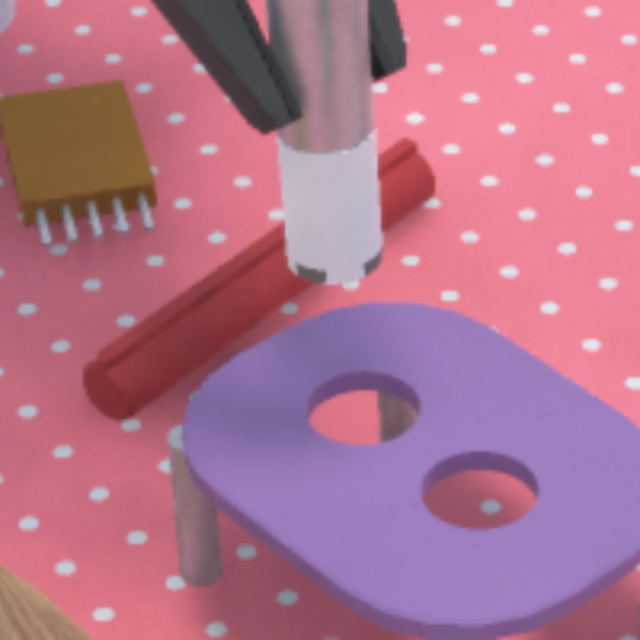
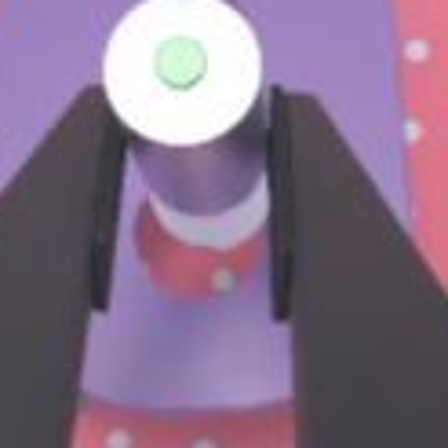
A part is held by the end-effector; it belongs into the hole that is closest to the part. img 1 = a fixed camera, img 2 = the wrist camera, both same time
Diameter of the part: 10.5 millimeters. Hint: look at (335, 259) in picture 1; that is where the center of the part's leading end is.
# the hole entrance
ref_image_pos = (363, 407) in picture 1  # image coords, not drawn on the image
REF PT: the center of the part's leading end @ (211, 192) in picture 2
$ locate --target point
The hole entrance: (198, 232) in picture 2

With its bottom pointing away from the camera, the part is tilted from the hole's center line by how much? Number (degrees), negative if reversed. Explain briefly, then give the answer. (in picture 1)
Bottom at (335, 259)
30 mm back along its center line: (317, 22)
If it were straight, that would be at (325, 27)
The difference has a component of 5.7 px further from the camera
At about 5.12 px/mm, that's 5.7 / 5.12 = 1.1 mm
Its top leans asin(1.1 / 30) = 2° that way, so its bottom points nearer to the camera
Final answer: -2
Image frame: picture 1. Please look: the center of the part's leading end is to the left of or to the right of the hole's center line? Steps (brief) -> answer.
Bottom at (335, 259), hole at (363, 407)
Gap along the axis ≈ 21.7 mm
Pushed straight in, it lands at (341, 411)
Its miss has a component of 21.7 px to the left
Scale that way ≈ 8.73 px/mm
Offset = 21.7 / 8.73 = 2.5 mm
Final answer: Left
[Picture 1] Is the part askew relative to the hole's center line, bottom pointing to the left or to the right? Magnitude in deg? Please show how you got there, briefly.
Bottom at (335, 259)
30 mm back along its center line: (317, 22)
If it were straight, that would be at (325, 27)
The difference has a component of 7.4 px to the left
At about 9.66 px/mm, that's 7.4 / 9.66 = 0.8 mm
Its top leans asin(0.8 / 30) = 2° that way, so its bottom points to the right
Final answer: 2 degrees right
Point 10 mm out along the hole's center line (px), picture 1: (361, 339)
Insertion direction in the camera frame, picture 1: [-0.02, 0.78, 0.62]
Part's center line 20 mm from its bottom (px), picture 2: (200, 144)
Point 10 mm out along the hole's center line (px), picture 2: (193, 210)
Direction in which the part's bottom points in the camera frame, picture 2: [0.14, 0.21, 0.97]
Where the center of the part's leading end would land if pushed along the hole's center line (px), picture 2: (221, 242)
